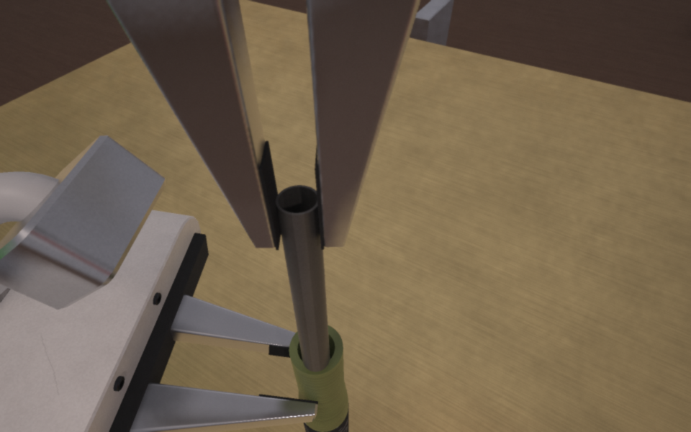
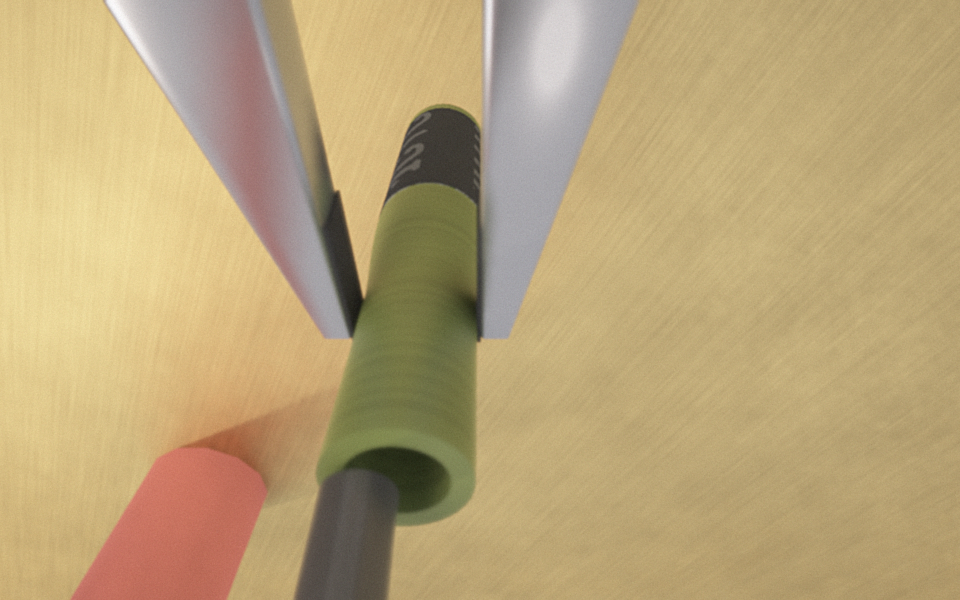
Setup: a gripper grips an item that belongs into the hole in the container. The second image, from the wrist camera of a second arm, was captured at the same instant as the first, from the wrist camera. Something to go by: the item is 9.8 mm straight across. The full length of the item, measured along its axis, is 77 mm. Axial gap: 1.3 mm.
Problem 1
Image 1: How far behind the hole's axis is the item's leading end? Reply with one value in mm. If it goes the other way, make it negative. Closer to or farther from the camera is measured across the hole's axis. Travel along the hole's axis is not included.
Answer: -4.6
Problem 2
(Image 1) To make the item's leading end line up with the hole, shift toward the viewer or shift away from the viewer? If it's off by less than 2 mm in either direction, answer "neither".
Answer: away
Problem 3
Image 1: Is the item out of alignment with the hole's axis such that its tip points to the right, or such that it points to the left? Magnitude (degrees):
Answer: left, 1°
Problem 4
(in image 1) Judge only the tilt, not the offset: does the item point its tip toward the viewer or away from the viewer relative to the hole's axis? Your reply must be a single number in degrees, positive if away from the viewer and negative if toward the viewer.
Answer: -2
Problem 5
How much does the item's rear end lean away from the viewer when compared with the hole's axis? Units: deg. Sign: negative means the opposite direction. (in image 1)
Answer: +2
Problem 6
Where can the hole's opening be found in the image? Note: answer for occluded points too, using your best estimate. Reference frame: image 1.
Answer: (316,347)
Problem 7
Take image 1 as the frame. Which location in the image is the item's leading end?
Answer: (316,358)
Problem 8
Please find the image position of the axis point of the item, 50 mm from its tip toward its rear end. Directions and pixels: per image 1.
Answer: (306,273)
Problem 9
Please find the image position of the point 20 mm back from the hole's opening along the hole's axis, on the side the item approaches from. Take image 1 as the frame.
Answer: (312,321)
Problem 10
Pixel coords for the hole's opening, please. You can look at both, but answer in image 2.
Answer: (396,481)
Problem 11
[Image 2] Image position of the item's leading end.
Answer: (358,494)
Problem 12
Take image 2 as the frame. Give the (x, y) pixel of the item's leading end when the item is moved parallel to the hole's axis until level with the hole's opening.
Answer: (360,484)
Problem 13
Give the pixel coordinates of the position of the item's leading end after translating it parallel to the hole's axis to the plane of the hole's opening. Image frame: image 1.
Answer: (316,359)
